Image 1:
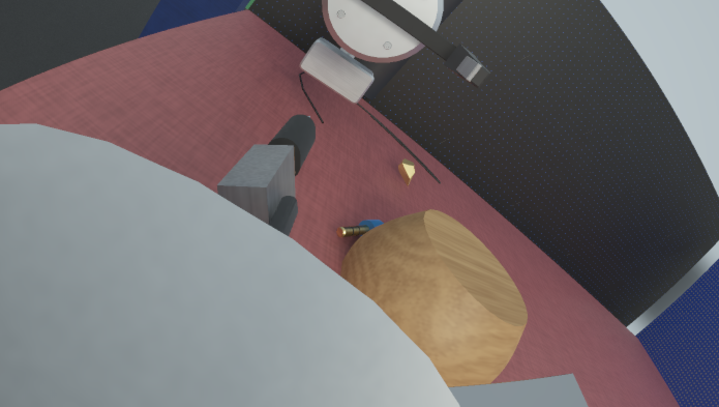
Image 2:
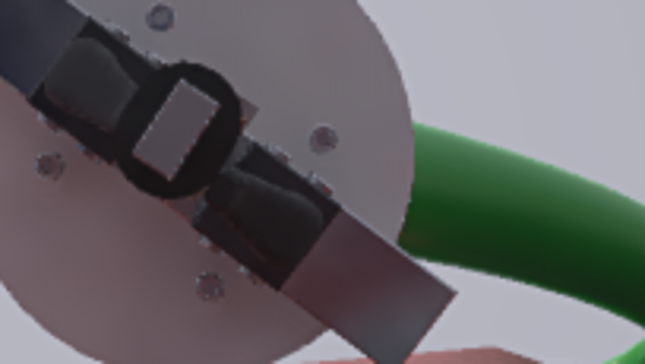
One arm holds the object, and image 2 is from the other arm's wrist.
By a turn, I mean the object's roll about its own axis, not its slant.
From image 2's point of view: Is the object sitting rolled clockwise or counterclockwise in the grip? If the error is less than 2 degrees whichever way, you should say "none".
counterclockwise
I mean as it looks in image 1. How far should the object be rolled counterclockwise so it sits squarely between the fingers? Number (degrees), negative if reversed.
3
